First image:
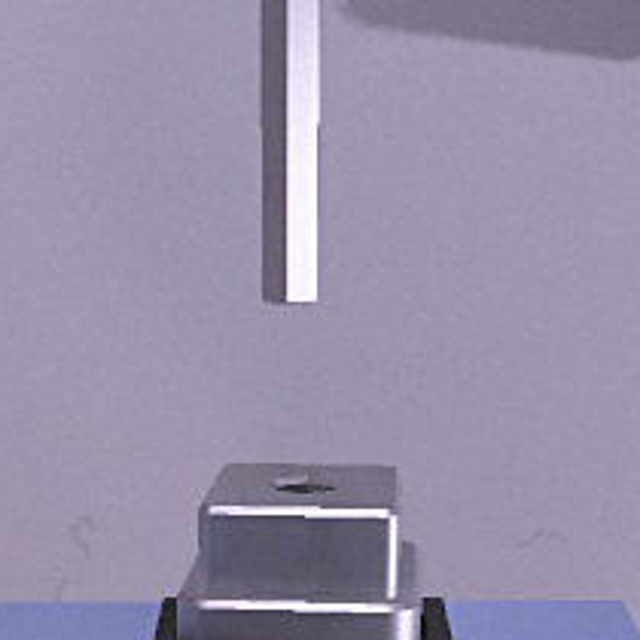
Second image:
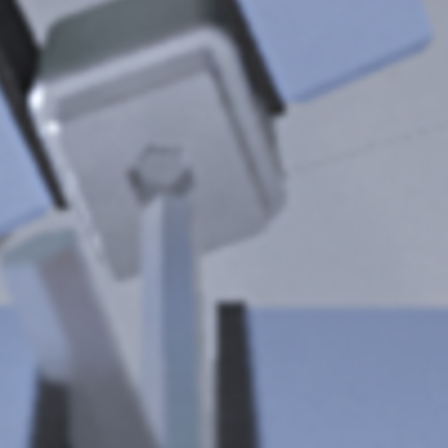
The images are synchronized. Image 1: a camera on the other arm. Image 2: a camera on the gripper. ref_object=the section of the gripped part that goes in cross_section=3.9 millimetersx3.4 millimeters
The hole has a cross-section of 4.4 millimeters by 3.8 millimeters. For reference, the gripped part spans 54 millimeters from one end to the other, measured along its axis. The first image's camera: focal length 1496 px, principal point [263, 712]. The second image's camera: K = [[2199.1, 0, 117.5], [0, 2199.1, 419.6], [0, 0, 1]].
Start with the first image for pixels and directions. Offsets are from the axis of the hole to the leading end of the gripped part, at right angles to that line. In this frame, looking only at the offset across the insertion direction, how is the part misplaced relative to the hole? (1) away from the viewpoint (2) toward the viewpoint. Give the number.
2

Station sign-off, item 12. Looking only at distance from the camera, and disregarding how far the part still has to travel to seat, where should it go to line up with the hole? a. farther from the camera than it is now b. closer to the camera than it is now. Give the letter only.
a

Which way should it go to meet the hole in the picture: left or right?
Right

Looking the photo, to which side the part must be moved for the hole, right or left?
Right

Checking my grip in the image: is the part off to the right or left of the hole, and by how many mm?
Left, 1 mm
